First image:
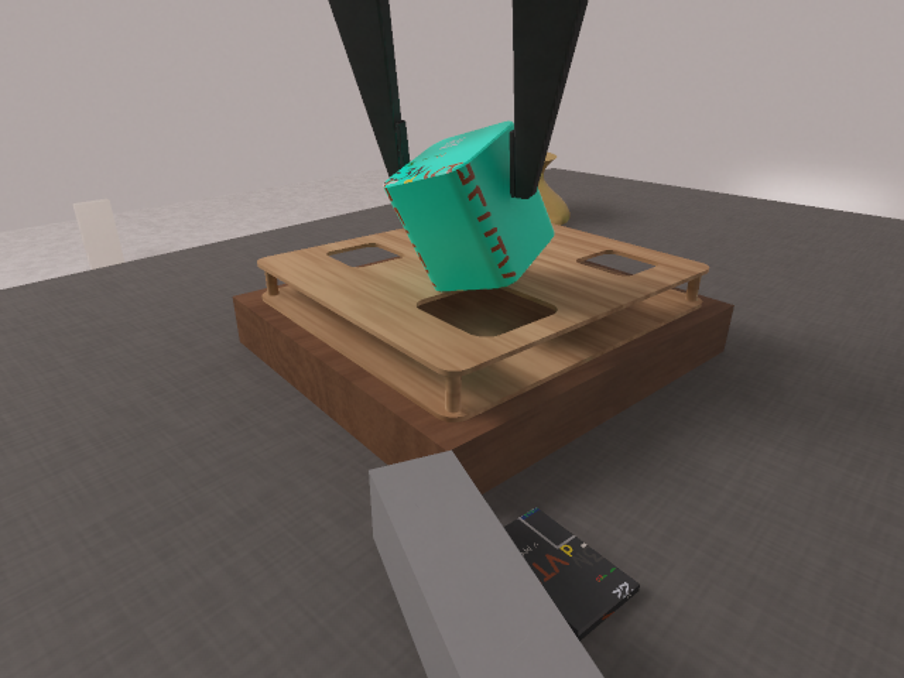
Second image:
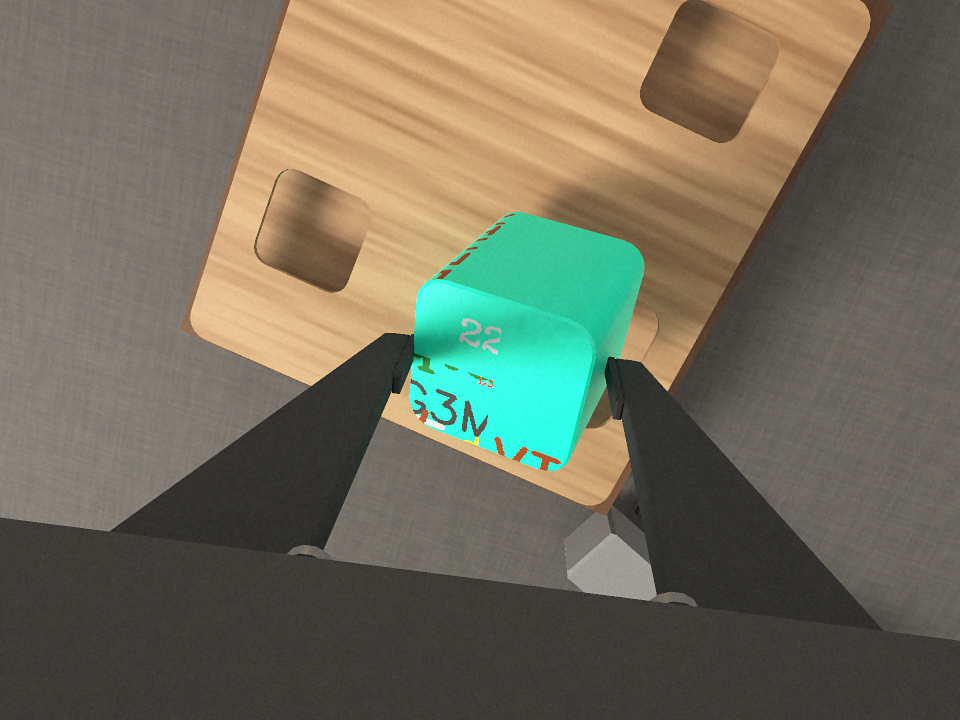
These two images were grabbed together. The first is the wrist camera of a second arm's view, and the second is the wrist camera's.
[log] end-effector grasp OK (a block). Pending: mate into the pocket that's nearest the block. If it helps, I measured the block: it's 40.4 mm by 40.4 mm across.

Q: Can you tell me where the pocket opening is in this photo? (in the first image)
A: [486, 306]
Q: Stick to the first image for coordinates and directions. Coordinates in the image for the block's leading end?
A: [494, 261]
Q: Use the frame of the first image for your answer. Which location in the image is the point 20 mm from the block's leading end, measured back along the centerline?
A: [474, 216]
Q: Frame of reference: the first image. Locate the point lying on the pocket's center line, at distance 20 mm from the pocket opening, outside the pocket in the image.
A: [488, 254]
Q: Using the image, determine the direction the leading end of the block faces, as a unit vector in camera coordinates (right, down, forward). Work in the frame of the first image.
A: [0.41, 0.79, 0.47]
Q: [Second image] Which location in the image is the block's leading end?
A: [558, 294]
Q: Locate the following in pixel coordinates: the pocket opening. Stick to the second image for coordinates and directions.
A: [570, 348]
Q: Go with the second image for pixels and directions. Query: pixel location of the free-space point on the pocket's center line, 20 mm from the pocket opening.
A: [574, 368]
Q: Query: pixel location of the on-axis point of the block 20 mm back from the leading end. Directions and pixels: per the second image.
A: [533, 328]
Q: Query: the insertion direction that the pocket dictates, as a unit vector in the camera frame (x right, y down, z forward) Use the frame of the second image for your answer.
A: [0.07, -0.28, 0.96]
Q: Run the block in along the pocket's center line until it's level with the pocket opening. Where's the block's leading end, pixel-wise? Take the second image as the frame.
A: [557, 287]
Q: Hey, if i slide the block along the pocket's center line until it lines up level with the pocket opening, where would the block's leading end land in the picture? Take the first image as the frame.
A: [493, 289]
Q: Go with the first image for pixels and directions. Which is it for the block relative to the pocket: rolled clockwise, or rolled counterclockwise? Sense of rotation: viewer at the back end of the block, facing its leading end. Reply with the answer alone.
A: counterclockwise
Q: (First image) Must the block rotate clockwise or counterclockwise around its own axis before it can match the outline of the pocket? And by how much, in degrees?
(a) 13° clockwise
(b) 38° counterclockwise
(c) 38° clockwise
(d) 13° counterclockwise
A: a
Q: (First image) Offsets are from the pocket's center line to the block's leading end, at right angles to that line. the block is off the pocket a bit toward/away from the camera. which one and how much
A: away, 18 mm
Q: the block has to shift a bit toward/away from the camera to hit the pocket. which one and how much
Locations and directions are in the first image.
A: toward, 18 mm
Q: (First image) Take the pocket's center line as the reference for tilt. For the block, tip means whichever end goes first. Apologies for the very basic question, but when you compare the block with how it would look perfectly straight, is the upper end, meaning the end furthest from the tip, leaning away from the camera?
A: No
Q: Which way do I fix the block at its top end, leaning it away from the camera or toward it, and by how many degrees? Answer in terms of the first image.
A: Away from the camera, 7°
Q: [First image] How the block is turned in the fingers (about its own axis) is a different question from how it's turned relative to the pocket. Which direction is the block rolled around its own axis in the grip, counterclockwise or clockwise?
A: clockwise
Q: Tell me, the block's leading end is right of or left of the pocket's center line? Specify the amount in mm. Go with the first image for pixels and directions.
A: right, 2 mm
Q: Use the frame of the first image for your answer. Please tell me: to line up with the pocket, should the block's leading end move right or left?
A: left
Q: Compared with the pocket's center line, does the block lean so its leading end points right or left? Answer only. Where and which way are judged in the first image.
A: right
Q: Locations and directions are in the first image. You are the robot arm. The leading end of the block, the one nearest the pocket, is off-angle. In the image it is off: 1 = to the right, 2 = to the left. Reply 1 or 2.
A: 1
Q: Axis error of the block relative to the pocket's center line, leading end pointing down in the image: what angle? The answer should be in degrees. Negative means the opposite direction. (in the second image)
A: -14
